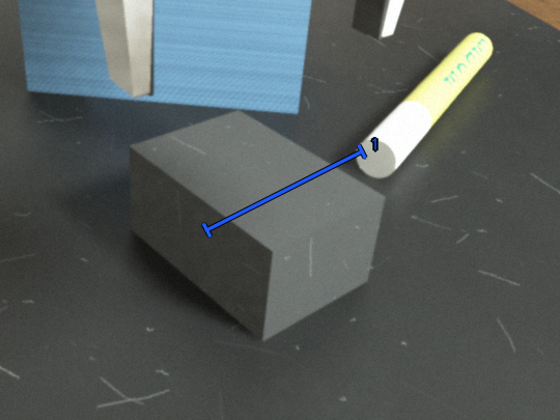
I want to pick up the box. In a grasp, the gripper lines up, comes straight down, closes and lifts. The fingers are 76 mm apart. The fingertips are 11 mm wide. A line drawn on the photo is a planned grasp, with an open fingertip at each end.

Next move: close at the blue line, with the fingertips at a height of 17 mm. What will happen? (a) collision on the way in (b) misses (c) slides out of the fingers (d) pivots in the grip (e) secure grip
a
